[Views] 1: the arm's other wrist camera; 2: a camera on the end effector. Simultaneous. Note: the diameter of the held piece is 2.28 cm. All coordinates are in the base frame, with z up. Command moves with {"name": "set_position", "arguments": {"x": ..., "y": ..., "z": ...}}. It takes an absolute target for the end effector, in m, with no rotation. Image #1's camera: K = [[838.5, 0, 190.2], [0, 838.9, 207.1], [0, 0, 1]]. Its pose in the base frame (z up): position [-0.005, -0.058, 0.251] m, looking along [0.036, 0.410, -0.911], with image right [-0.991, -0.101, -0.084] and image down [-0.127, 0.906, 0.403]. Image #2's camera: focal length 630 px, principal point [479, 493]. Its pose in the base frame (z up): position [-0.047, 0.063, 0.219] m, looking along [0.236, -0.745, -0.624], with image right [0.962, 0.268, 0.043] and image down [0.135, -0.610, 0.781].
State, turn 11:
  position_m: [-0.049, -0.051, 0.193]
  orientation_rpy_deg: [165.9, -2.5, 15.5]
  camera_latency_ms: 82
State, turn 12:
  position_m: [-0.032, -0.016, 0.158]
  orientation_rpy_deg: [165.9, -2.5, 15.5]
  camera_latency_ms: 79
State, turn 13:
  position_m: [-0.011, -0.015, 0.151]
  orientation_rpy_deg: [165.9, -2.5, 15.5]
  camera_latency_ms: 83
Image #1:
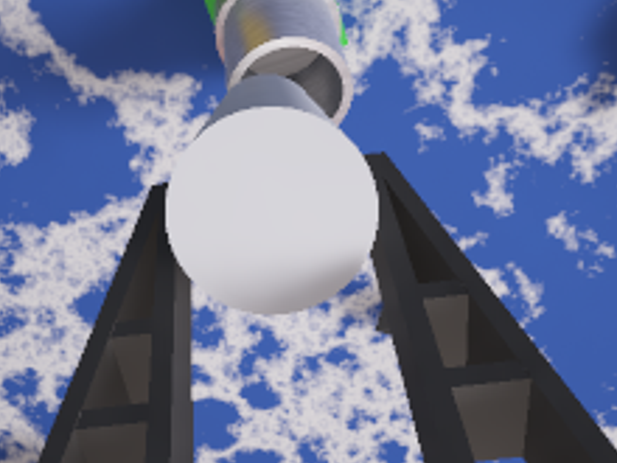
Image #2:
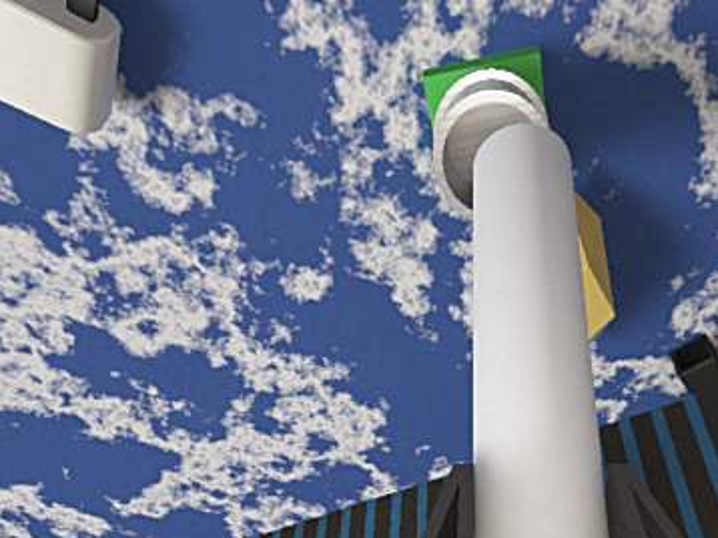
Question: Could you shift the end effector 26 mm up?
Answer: {"name": "set_position", "arguments": {"x": -0.011, "y": -0.015, "z": 0.177}}
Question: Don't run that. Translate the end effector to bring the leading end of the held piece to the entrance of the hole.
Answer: {"name": "set_position", "arguments": {"x": -0.016, "y": -0.019, "z": 0.140}}
